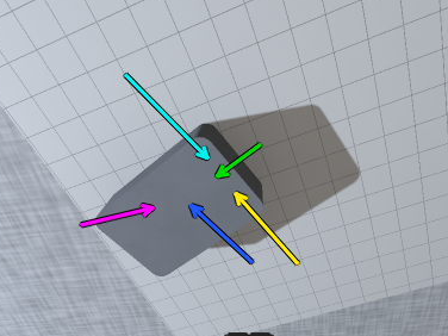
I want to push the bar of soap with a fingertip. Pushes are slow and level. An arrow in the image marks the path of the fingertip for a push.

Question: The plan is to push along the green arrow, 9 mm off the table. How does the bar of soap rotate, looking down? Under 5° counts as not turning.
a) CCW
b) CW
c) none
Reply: c
